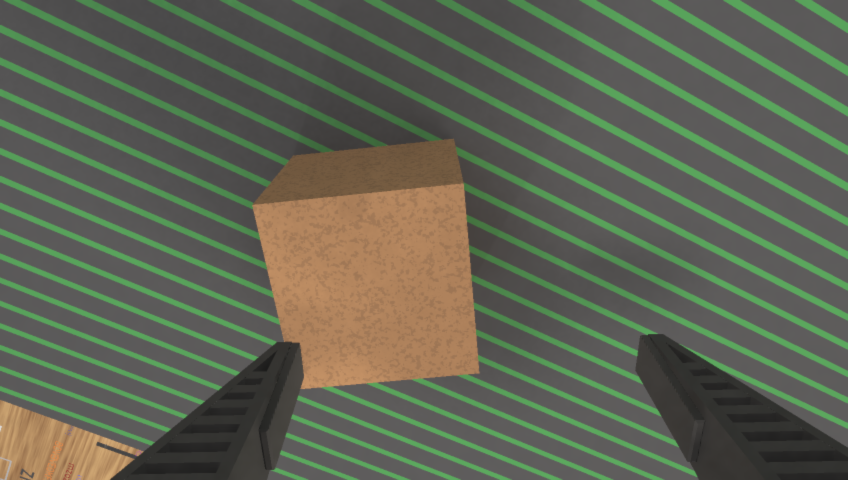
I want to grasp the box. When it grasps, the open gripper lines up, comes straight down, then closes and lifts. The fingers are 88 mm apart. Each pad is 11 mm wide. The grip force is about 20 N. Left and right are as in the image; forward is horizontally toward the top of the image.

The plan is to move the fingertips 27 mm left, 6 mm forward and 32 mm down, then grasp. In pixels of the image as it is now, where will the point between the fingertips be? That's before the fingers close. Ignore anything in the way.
(375, 282)

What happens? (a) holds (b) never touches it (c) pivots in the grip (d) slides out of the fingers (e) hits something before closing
a

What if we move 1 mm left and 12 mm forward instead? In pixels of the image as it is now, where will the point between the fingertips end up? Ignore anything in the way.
(468, 317)

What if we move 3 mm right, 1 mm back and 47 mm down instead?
(468, 280)

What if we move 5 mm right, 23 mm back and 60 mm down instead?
(468, 316)

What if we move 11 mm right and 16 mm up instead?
(521, 394)
